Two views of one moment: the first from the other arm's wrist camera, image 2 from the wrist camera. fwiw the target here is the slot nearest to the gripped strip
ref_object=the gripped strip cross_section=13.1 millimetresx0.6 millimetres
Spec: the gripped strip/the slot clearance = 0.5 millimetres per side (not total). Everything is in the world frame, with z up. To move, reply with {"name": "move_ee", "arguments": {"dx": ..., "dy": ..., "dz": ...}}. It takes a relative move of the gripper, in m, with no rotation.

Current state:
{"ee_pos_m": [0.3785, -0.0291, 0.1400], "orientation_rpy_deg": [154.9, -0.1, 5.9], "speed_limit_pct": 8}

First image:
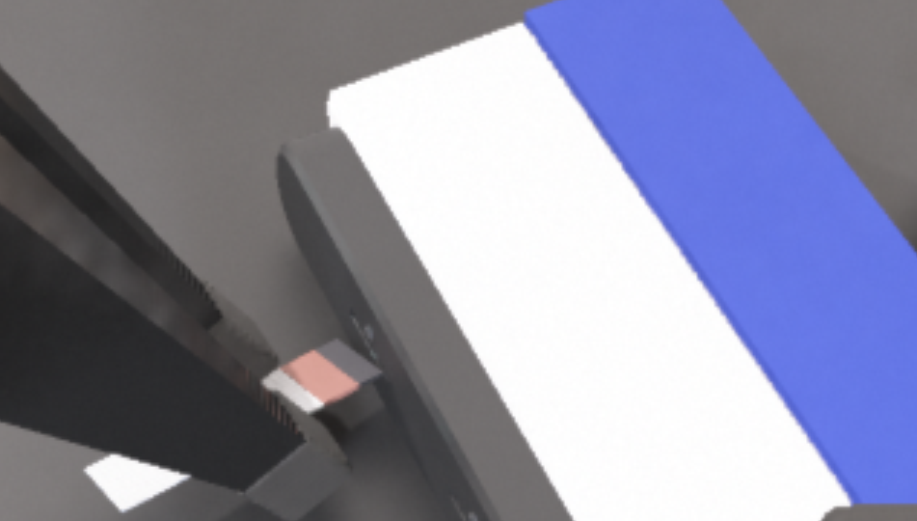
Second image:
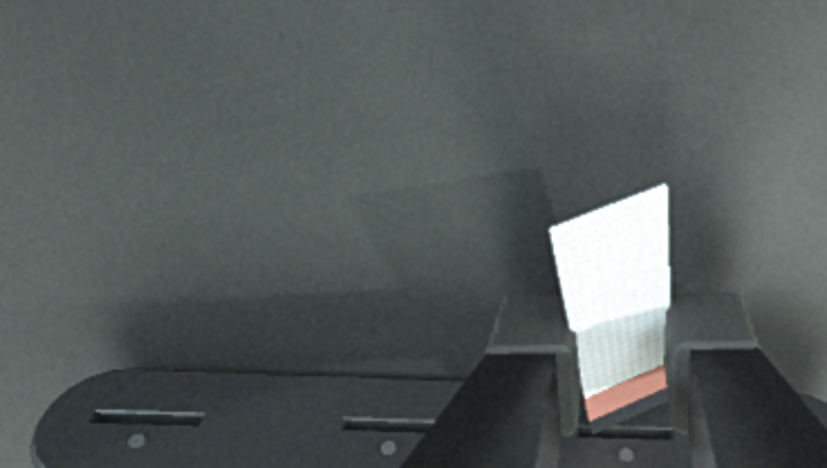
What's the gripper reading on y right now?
-0.0291
